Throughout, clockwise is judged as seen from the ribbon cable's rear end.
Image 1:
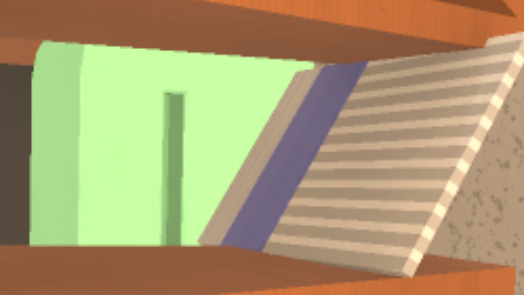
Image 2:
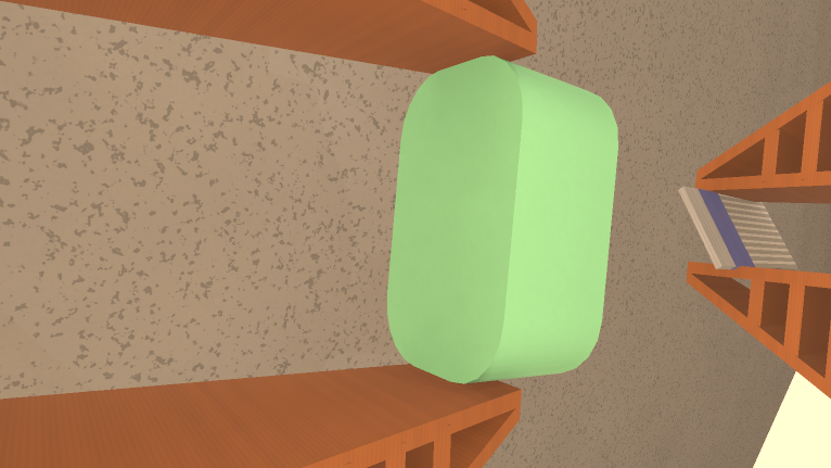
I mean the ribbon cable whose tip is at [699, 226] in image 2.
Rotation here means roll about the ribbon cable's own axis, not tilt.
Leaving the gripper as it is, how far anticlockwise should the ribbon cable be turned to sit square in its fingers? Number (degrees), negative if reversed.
31.4
